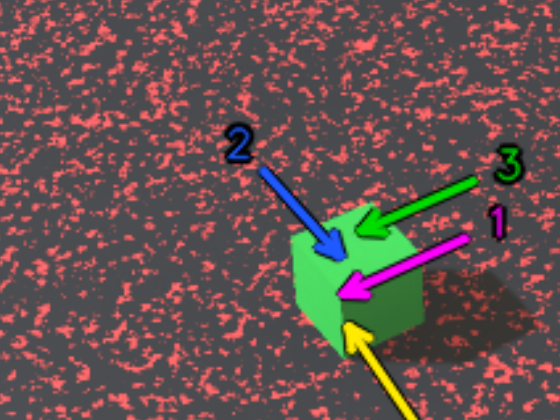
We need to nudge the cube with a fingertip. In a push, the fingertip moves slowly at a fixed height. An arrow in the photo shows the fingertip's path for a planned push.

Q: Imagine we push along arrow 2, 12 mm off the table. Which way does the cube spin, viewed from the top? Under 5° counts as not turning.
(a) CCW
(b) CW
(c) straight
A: c
